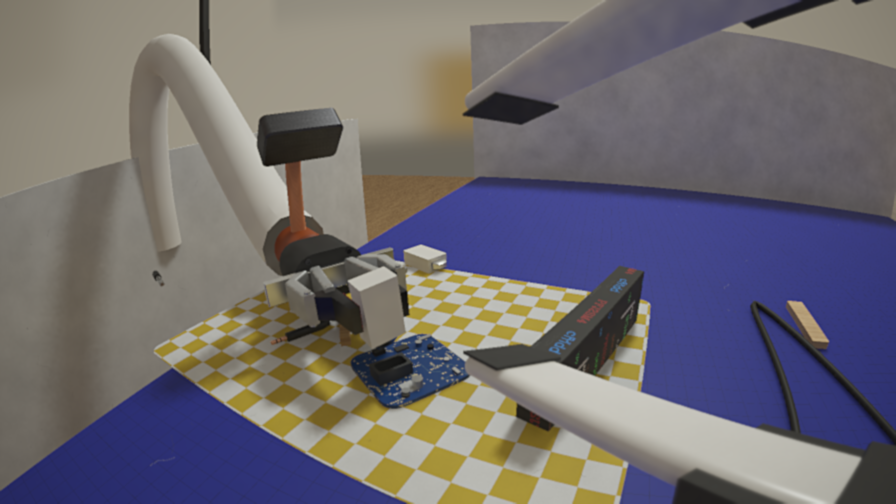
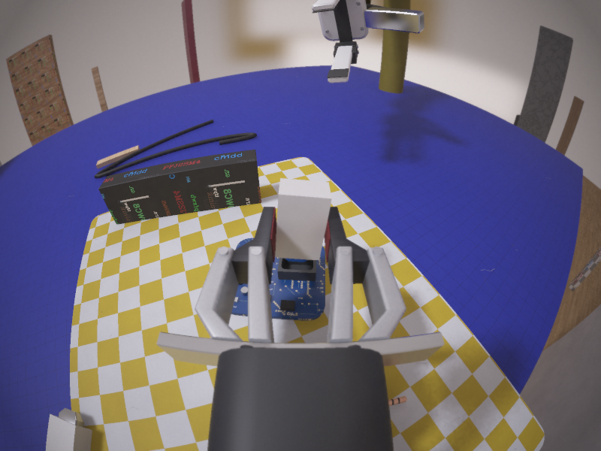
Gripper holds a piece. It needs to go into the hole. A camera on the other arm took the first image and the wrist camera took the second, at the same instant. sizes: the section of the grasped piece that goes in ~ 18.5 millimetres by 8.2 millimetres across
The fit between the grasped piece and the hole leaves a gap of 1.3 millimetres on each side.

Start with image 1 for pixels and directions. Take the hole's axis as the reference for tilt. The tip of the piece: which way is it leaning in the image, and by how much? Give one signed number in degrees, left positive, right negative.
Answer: -3.3°
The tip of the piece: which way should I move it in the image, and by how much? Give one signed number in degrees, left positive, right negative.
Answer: 3.3°
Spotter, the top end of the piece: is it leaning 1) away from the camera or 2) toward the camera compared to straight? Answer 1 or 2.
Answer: 2
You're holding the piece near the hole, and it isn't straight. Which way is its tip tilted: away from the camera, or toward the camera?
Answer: away
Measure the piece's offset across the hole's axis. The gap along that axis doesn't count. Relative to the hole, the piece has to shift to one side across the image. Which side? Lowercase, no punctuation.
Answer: right
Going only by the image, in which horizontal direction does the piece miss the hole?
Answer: Leftward
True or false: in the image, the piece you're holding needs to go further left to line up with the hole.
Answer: False
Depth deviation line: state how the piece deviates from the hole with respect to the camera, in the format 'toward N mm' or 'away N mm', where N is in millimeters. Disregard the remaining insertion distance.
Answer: away 5.4 mm
